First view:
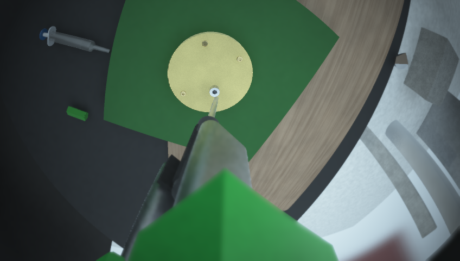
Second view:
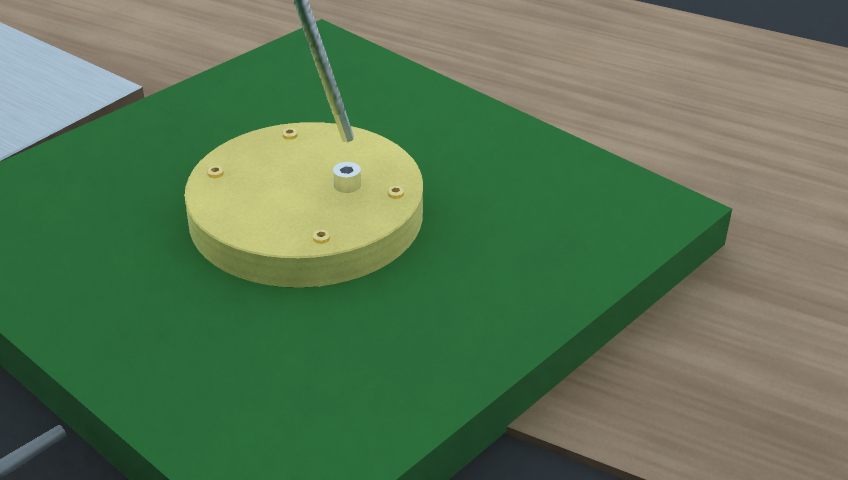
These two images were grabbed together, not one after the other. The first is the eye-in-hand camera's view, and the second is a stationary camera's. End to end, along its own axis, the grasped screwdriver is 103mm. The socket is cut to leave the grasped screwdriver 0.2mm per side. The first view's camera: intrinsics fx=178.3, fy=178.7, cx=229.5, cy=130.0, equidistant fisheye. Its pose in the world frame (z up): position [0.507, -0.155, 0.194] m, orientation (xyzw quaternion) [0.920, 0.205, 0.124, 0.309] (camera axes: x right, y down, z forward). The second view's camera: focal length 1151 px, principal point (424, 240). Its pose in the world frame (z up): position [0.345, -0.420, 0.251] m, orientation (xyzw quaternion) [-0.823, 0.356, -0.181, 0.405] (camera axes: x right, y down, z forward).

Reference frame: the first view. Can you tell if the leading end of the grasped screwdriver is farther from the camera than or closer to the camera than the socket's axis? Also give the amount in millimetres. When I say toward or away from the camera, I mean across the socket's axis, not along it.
1 mm farther
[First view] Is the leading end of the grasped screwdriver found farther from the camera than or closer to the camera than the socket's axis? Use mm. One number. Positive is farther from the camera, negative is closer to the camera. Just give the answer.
1
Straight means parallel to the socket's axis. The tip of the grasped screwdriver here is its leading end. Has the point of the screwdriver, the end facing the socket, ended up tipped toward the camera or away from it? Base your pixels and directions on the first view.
Away from it
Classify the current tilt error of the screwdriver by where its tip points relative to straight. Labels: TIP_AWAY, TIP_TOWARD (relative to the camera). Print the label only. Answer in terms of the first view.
TIP_AWAY
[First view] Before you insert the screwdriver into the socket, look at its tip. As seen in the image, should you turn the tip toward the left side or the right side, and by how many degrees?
The left side, 5 degrees
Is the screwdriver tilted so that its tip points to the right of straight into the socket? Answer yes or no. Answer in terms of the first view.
yes
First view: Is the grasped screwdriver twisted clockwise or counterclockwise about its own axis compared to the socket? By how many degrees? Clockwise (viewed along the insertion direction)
Unclear from this view: probably between 31 degrees clockwise and 1 degree clockwise. A closer look or another angle would help.
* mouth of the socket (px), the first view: (214, 92)
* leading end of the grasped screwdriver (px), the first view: (216, 98)
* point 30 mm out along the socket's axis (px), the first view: (215, 111)
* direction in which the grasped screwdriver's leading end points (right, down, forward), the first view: [0.00, -0.43, 0.90]
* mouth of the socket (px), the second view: (346, 169)
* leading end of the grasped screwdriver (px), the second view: (348, 139)
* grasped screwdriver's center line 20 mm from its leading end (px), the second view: (328, 81)
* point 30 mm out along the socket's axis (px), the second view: (343, 79)
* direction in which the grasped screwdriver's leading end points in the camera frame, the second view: [0.24, 0.75, 0.61]
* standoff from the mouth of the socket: 10 mm
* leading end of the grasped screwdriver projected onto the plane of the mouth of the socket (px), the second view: (349, 167)
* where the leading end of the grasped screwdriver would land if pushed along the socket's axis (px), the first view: (215, 92)
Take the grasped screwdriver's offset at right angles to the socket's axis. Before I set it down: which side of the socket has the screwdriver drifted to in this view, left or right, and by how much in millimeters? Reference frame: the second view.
Right, 1 millimeter
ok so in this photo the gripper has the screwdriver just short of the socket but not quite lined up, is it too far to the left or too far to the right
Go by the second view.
too far to the right
